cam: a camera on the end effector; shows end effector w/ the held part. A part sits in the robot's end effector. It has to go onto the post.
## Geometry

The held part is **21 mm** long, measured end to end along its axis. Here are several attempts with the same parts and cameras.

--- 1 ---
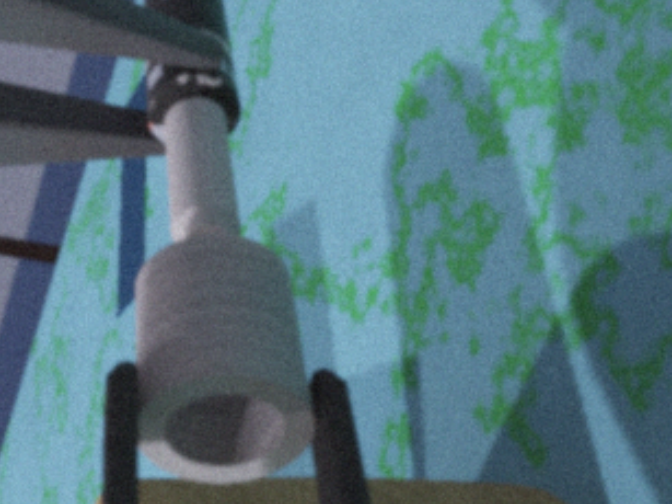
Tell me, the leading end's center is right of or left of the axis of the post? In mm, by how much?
0 mm

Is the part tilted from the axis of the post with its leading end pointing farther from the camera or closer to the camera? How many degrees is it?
0°

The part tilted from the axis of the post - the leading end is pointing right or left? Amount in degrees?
Right, 1°

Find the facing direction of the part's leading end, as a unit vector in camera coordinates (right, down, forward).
[0.01, -0.61, 0.79]

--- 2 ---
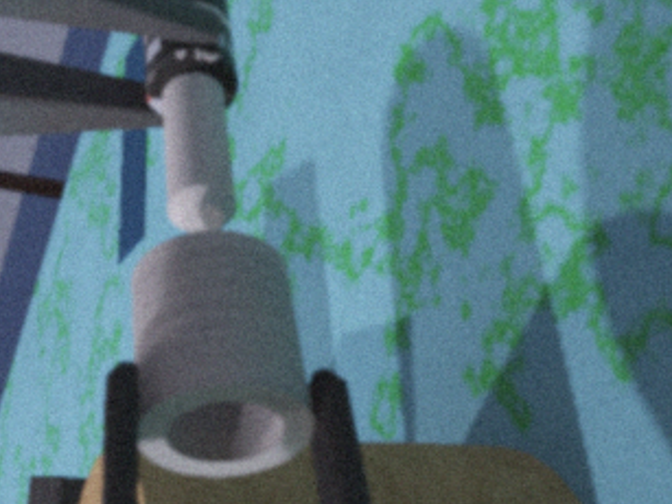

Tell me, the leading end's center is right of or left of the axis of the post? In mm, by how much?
0 mm

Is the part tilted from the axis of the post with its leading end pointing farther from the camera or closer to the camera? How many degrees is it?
Closer, 3°

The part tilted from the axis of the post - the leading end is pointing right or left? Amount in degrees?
Left, 1°

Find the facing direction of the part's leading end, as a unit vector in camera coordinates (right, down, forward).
[-0.02, -0.69, 0.72]

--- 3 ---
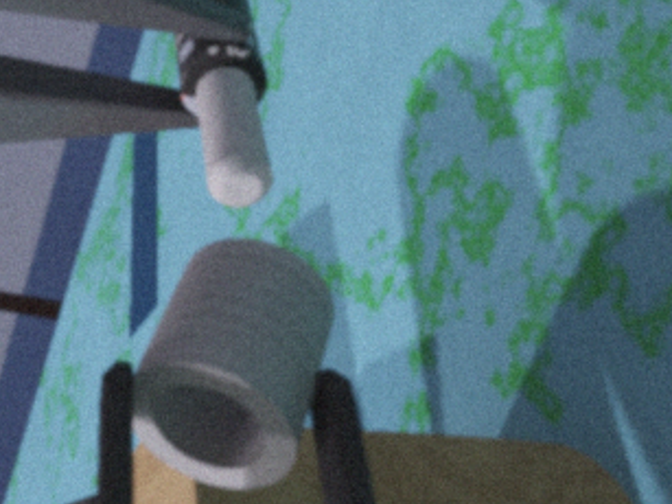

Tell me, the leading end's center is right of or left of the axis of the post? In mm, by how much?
0 mm

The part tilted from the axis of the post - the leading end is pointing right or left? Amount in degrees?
Right, 21°

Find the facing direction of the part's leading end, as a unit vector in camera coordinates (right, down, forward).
[0.36, -0.54, 0.76]

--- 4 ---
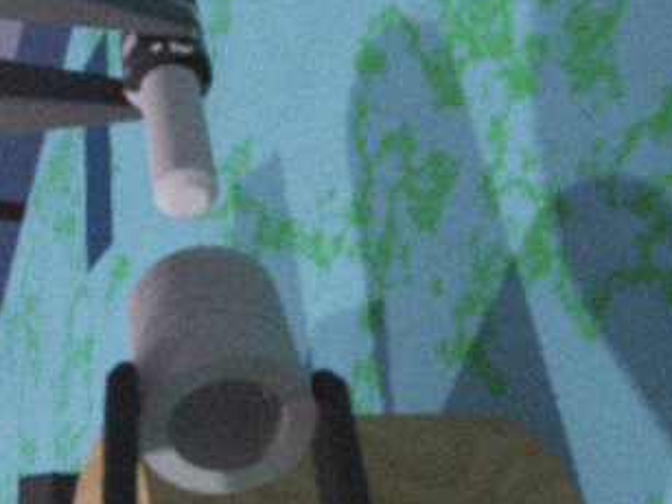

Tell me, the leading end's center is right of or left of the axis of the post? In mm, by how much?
0 mm

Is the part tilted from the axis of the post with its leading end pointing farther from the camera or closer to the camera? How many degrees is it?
Farther, 14°

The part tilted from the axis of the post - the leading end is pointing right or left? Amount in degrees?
Left, 2°

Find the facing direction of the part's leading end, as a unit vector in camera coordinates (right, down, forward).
[-0.07, -0.44, 0.90]

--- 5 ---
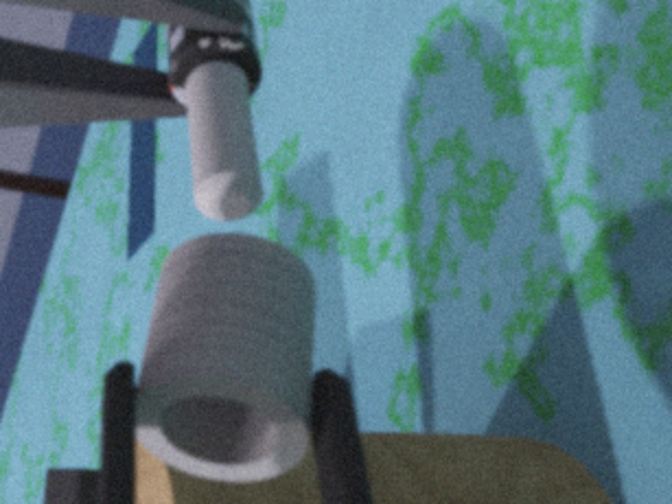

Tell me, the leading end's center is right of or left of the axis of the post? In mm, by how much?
0 mm

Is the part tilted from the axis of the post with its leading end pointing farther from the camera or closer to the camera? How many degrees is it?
Farther, 2°

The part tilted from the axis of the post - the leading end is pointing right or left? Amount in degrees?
Right, 11°

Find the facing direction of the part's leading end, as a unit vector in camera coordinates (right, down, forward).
[0.18, -0.64, 0.75]

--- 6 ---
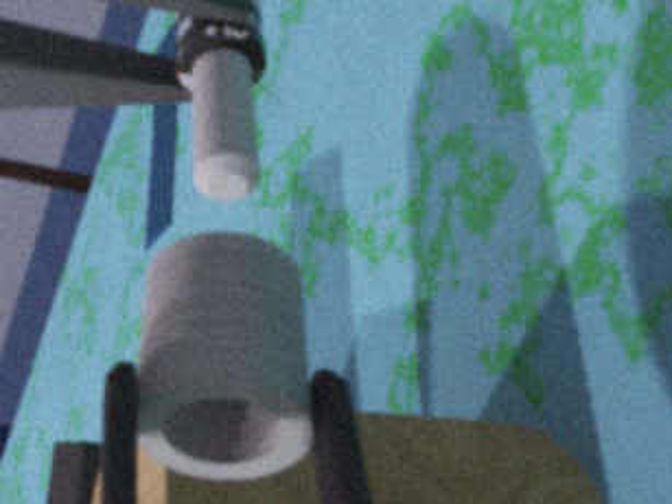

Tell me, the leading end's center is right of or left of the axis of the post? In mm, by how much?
Left, 1 mm

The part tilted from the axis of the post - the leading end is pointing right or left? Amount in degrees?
Right, 2°

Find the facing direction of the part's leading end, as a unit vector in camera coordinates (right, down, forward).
[0.08, -0.66, 0.75]

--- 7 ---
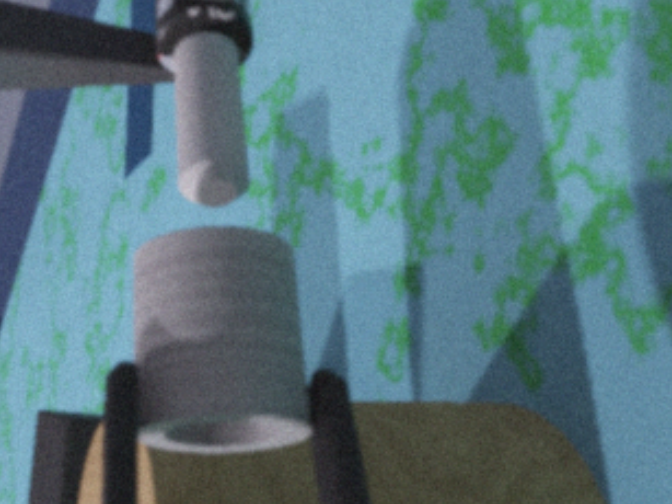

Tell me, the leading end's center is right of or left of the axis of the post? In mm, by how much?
Left, 1 mm

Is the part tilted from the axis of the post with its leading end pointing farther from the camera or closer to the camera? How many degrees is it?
Closer, 13°

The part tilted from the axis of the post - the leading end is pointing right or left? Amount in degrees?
Right, 1°

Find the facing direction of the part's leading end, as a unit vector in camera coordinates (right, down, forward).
[-0.01, -0.87, 0.49]

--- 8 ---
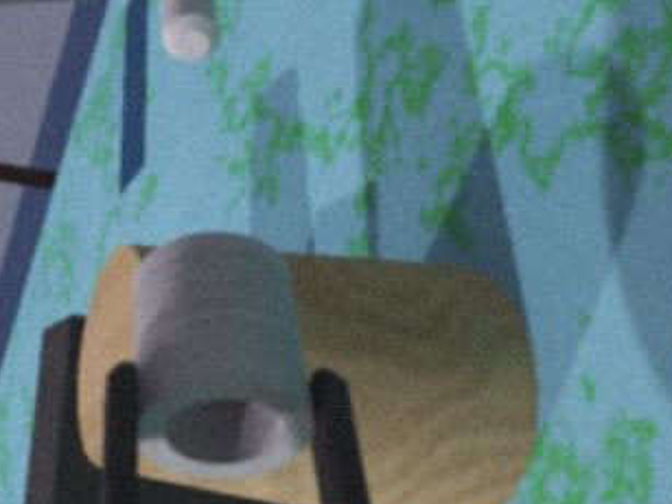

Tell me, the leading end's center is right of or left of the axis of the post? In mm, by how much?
0 mm

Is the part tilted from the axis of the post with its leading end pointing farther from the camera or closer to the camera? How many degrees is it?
0°

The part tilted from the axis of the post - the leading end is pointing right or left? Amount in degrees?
0°

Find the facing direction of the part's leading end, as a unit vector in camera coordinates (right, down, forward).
[0.00, -0.66, 0.75]
